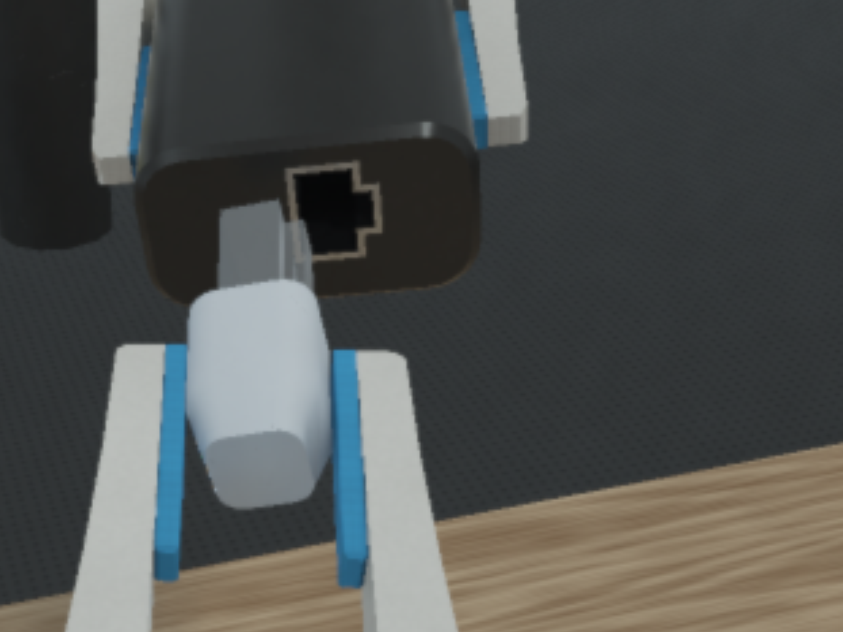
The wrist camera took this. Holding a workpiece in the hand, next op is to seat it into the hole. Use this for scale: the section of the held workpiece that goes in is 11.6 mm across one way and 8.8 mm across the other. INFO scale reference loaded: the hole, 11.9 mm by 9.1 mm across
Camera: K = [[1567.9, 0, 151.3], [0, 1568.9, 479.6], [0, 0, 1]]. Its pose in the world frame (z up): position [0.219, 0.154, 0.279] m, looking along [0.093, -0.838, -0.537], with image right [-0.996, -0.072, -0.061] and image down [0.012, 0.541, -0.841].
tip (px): [260, 243]
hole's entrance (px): [326, 213]
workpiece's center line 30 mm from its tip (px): [259, 432]
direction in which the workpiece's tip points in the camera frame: [0.05, -0.74, 0.67]
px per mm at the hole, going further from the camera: 7.0
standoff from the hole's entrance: 11.2 mm
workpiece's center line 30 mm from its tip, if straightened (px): [257, 418]
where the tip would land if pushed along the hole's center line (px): [260, 188]
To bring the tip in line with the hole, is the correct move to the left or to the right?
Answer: right
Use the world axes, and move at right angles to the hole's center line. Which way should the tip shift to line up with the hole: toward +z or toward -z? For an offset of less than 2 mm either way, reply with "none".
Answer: -z
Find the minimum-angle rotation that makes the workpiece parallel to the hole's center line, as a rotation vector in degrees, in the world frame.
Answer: [4, 0, 0]
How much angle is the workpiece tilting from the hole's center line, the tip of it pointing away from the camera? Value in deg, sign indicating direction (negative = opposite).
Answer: -4
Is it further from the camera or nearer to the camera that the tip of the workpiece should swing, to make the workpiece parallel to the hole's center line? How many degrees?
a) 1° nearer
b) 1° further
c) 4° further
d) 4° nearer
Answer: c
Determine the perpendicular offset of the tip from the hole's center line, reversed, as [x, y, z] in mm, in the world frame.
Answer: [-7.8, -0.7, -3.7]
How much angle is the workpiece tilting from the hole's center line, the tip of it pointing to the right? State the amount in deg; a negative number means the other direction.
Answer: 0
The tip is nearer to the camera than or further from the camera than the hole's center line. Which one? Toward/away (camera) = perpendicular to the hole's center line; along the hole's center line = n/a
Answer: nearer
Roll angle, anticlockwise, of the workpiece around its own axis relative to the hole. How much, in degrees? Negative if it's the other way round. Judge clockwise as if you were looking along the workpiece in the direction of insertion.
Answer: 6
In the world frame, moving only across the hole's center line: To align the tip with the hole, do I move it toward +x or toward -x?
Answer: -x
